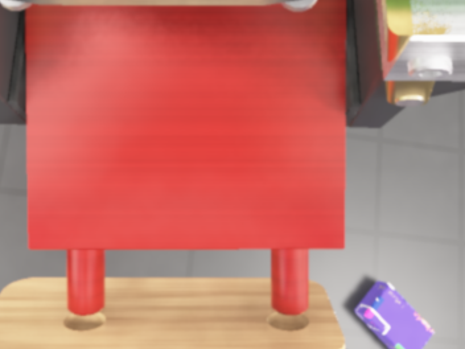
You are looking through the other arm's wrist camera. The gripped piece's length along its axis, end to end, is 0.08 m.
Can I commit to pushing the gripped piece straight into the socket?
Yes. It's lined up and straight, so push it straight in.
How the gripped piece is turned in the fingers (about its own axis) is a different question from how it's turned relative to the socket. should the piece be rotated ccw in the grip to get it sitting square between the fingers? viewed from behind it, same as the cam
no
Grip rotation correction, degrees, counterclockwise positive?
-2°
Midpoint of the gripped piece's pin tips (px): [187, 308]
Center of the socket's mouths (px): [186, 320]
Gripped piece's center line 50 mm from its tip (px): [187, 64]
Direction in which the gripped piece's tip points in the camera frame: [0.00, 1.00, 0.04]
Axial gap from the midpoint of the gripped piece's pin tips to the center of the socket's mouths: 2.6 mm
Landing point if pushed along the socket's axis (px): [187, 320]
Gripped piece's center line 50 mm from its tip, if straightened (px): [187, 64]
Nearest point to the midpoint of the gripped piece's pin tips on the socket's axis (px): [186, 308]
